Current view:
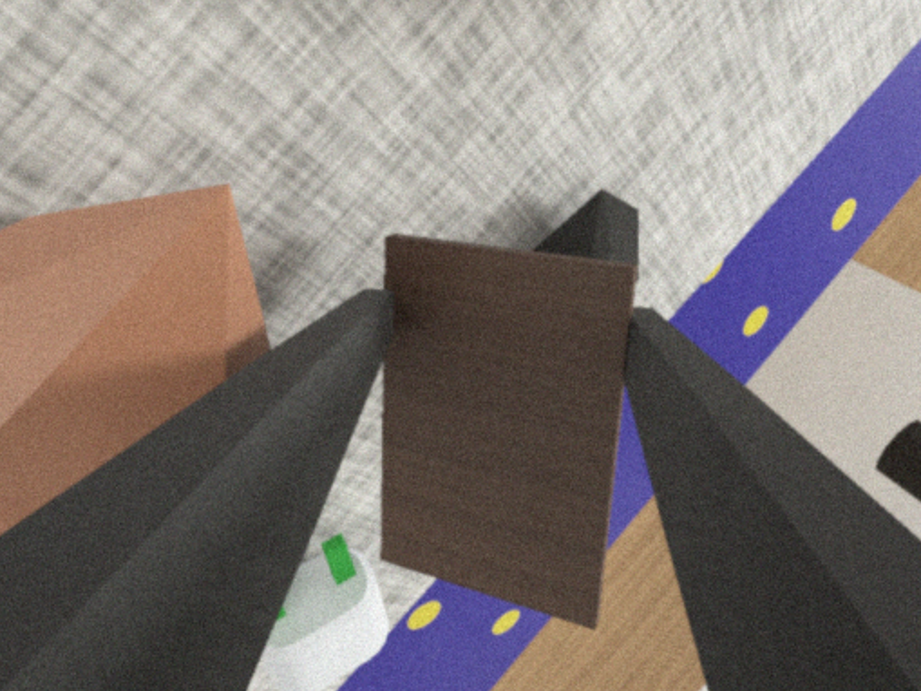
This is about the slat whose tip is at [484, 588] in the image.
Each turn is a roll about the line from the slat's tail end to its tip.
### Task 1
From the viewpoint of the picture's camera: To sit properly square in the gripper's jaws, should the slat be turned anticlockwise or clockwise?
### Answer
anticlockwise
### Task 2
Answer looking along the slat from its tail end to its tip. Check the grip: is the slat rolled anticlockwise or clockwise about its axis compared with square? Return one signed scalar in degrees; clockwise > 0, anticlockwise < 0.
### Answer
18.3
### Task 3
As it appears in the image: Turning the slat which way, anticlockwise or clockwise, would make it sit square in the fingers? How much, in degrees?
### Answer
anticlockwise, 18.3 deg
